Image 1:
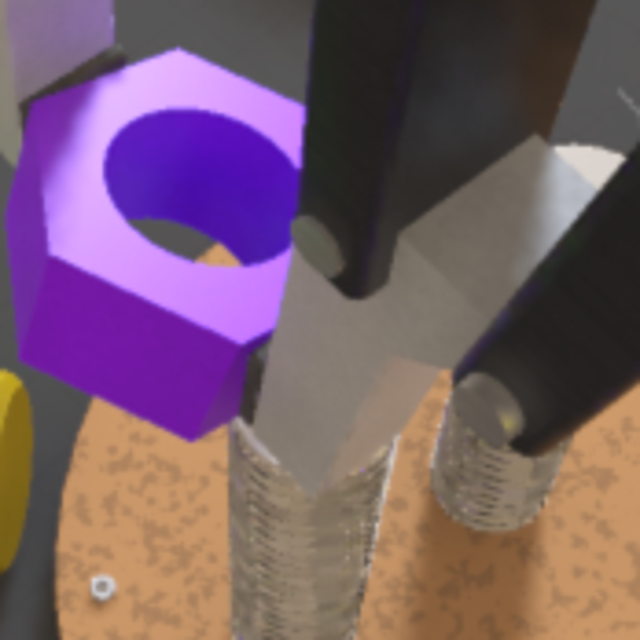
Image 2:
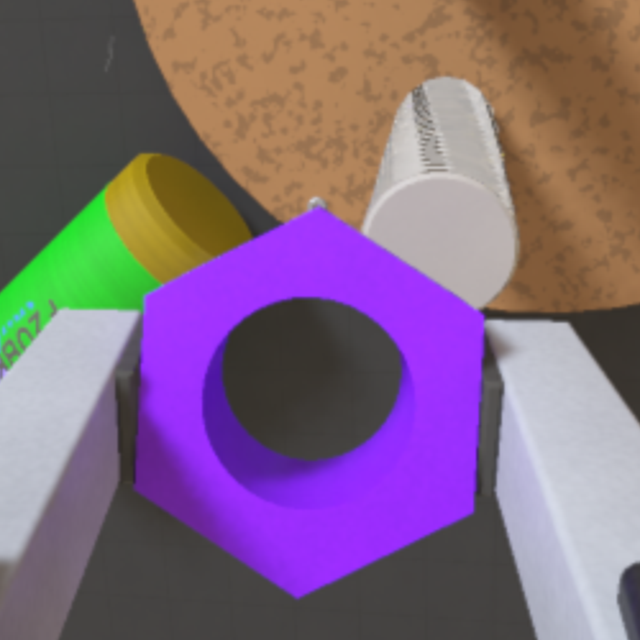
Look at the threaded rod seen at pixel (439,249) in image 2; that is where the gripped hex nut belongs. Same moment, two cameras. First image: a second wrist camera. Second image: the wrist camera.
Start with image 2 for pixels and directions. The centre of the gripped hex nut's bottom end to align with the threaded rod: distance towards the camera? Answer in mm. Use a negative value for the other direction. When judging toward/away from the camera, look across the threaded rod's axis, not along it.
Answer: 11.7

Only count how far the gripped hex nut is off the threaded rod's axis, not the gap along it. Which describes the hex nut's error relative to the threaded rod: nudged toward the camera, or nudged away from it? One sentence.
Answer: It's nudged away from the camera.

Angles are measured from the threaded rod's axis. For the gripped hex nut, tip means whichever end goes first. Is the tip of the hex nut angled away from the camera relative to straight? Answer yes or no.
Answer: yes

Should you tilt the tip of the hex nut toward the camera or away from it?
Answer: toward

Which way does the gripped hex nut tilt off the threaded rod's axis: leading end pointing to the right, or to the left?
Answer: left

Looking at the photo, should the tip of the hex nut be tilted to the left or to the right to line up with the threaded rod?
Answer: To the right.

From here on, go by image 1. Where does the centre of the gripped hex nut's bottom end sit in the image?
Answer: (163, 292)

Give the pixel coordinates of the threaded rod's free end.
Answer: (315, 400)

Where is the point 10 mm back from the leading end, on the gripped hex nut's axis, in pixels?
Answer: (188, 231)

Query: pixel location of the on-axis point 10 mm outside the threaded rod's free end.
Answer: (319, 354)

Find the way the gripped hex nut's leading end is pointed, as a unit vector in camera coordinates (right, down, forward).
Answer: [-0.23, 0.60, 0.77]

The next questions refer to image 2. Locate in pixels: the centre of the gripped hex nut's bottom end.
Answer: (311, 370)

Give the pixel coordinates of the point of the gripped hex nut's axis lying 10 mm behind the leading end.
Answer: (309, 388)

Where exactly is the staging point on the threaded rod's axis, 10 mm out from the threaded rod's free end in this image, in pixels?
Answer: (438, 277)

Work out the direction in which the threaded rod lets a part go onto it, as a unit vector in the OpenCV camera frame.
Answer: [0.16, -0.28, 0.95]

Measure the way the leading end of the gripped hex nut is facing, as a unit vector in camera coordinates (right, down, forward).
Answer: [0.04, -0.01, 1.00]

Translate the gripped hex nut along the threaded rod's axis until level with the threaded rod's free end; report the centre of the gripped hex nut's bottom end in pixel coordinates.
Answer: (328, 315)

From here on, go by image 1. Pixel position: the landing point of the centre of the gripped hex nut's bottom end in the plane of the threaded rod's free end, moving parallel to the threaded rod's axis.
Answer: (170, 369)

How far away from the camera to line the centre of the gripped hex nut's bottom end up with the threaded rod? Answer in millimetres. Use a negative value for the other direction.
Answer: -3.8

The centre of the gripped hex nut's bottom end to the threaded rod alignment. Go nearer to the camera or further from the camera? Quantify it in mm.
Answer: 3.8 mm nearer
